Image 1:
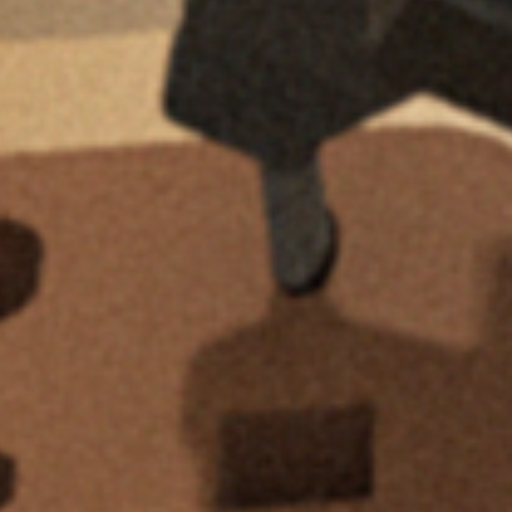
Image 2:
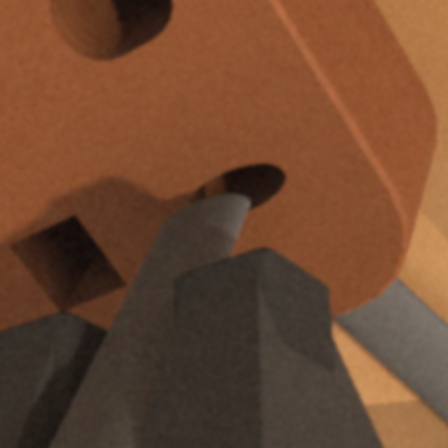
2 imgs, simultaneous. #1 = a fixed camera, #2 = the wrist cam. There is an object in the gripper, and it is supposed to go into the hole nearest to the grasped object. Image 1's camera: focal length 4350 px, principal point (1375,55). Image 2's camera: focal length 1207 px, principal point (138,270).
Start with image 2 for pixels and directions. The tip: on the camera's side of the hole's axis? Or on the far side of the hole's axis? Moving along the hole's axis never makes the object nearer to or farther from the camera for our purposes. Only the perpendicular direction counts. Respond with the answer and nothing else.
Far side
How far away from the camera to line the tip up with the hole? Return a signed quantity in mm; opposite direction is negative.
-2.4
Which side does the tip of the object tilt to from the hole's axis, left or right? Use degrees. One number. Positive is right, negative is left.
-2
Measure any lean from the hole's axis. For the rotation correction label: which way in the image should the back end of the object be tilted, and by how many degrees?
Left, 2°
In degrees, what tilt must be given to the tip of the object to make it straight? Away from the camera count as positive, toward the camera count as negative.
-3°
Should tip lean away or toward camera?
toward
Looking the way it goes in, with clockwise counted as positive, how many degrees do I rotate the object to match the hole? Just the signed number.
-3
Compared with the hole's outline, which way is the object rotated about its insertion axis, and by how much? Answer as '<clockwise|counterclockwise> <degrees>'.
clockwise 3
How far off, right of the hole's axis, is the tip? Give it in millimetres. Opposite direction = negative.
-1.6
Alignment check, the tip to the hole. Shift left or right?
Right
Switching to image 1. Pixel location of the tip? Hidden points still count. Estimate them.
(301,250)
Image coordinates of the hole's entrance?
(304,246)
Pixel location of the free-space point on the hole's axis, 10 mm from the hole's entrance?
(287,122)
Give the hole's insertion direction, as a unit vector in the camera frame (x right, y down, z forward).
[-0.03, 0.82, 0.57]
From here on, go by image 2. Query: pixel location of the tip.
(205,214)
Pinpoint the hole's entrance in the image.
(235,192)
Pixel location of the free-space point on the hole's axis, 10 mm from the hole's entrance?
(206,251)
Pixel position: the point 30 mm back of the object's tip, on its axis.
(113,419)
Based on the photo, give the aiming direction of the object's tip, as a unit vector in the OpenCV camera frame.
[0.27, -0.54, 0.80]
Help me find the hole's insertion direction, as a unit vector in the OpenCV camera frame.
[0.32, -0.56, 0.76]
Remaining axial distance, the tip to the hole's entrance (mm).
1.9 mm
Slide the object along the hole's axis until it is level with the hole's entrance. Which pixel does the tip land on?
(211,203)
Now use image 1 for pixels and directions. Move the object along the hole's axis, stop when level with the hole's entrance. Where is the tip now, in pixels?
(304,273)
